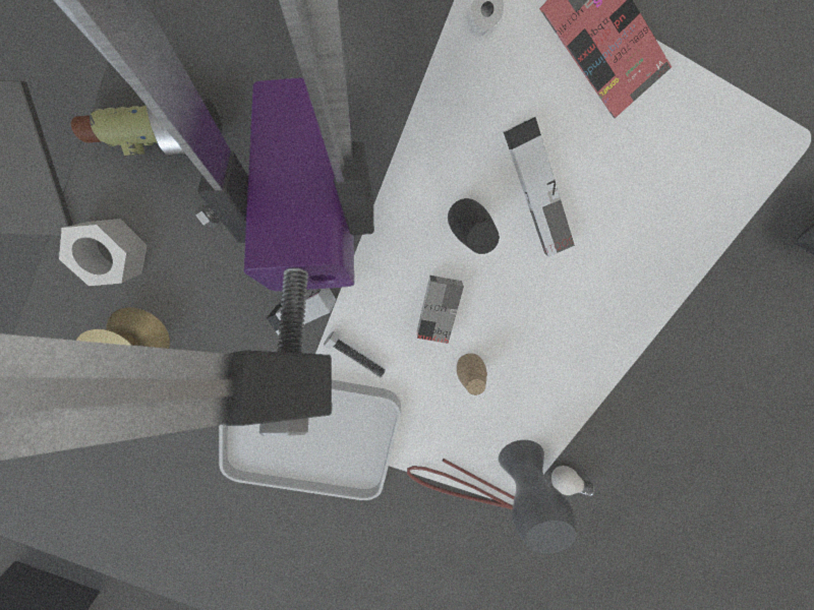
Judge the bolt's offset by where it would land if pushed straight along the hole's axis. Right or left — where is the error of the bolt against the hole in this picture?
Left

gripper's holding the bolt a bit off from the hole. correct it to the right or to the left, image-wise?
to the right

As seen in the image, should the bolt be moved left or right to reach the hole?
Right

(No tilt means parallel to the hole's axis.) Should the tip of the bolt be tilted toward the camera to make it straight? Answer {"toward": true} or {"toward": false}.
{"toward": true}

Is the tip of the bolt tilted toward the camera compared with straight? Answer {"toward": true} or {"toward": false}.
{"toward": false}

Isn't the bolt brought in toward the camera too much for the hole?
Yes

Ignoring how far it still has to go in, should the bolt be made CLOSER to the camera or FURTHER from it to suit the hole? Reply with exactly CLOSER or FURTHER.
FURTHER

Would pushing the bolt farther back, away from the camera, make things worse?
No

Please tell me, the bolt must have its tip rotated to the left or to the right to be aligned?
To the left.
